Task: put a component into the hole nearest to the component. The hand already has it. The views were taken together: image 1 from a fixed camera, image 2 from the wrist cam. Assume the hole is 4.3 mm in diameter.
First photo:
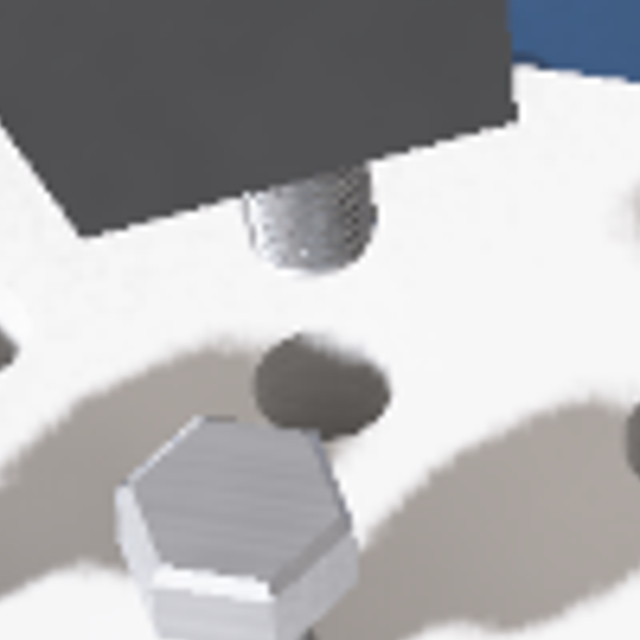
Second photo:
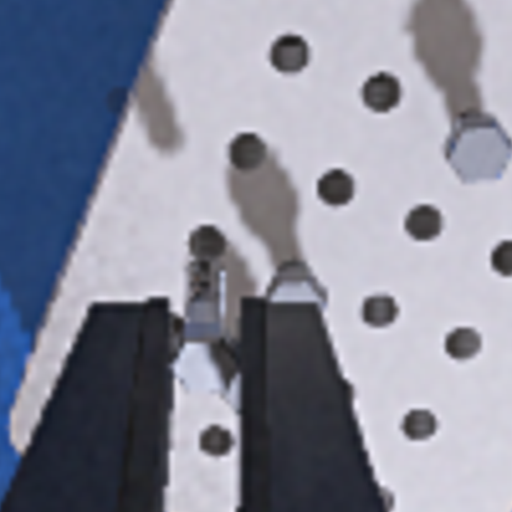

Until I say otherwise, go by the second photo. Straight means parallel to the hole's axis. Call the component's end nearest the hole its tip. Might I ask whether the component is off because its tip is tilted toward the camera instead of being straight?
Yes

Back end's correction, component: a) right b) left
b

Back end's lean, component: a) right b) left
a
